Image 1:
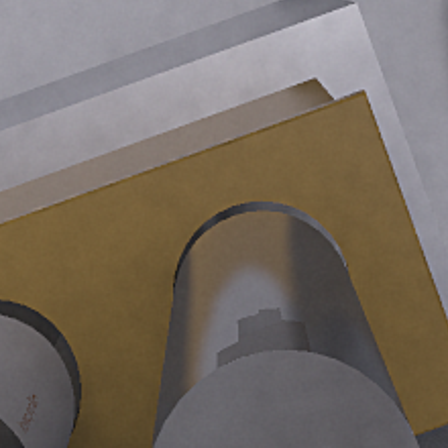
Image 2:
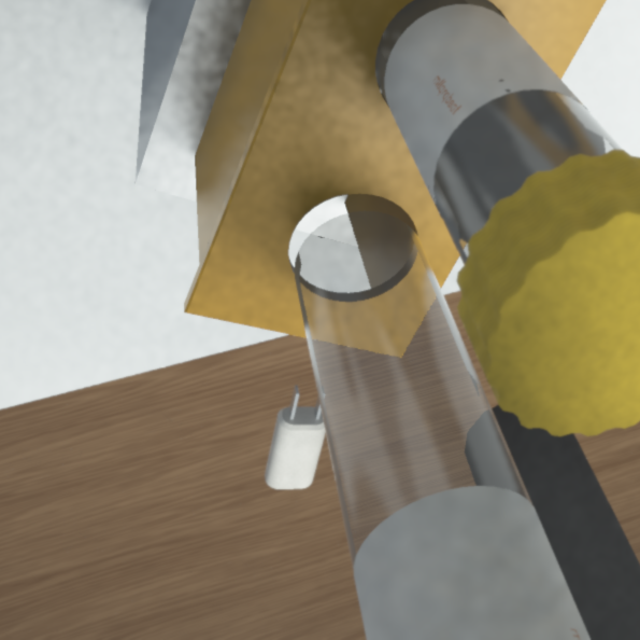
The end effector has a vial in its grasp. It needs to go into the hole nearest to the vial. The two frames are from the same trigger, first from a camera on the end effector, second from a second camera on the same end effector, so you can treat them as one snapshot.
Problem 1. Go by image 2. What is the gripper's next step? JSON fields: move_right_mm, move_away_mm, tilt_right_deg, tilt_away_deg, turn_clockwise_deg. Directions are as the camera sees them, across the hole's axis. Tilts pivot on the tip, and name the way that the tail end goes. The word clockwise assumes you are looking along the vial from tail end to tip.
{"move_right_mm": 0.0, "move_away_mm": 0.0, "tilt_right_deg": 0, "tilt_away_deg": 0, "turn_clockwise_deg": 0}

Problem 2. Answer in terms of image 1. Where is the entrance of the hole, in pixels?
(262, 292)

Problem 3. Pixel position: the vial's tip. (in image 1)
(263, 301)

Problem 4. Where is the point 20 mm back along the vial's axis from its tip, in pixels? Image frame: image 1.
(268, 346)

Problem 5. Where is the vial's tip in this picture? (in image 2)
(359, 264)

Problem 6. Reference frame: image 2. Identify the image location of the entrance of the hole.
(355, 250)

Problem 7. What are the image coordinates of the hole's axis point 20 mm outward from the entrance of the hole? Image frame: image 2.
(375, 316)

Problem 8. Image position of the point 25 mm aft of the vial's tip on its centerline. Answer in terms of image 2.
(387, 352)

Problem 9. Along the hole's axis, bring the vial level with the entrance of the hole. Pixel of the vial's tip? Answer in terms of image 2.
(355, 250)

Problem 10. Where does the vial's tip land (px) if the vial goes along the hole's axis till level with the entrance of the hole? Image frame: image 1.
(261, 292)

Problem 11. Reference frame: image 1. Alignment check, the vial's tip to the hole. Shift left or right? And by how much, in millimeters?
0.0 mm
